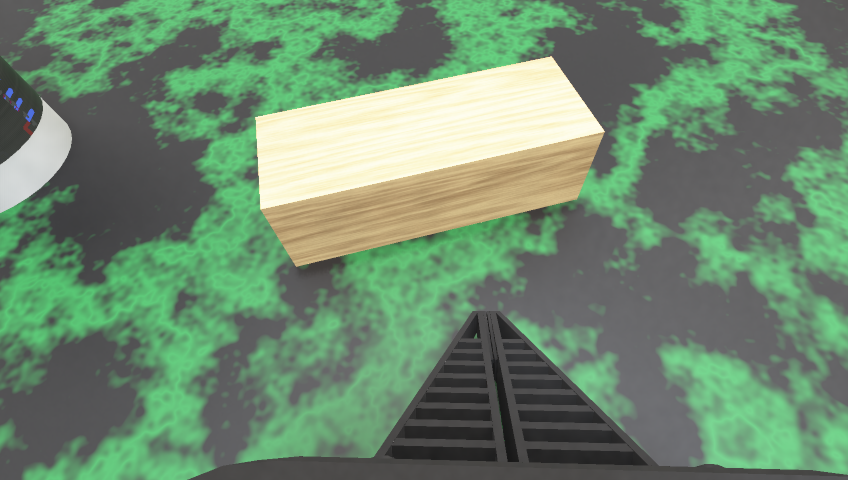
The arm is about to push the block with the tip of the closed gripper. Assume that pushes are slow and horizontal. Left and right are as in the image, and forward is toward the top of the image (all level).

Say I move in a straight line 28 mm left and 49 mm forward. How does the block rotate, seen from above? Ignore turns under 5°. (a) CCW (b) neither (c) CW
c
